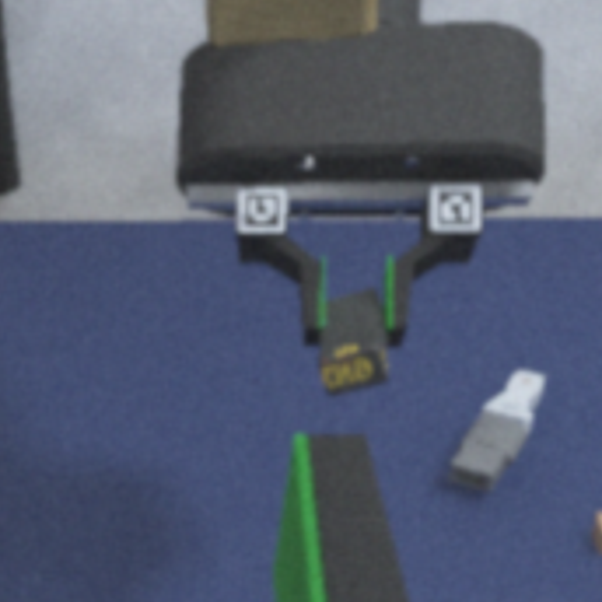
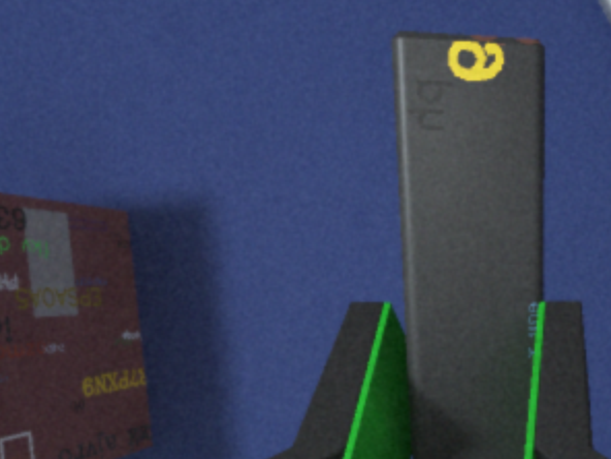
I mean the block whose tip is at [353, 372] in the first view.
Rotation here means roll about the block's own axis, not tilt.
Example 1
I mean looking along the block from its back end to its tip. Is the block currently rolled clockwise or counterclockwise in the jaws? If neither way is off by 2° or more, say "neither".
Clockwise
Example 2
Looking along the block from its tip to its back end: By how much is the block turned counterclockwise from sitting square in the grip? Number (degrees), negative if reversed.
18
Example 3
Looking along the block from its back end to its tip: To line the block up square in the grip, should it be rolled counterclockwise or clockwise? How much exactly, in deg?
18° counterclockwise
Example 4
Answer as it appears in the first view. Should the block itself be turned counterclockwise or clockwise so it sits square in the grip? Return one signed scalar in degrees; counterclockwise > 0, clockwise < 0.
-18
